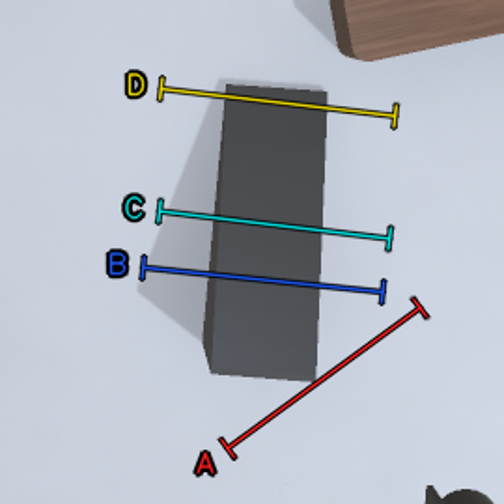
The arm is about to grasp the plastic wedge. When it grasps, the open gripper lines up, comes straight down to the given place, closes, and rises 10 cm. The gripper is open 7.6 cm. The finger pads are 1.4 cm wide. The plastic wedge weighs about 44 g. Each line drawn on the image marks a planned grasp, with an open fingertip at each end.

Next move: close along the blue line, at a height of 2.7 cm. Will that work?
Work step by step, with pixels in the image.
Open fingertips: [143, 267] and [382, 292]
Way in: clear.
Between the pads: nothing. They close 0.4 cm short of it.
Answer: No.
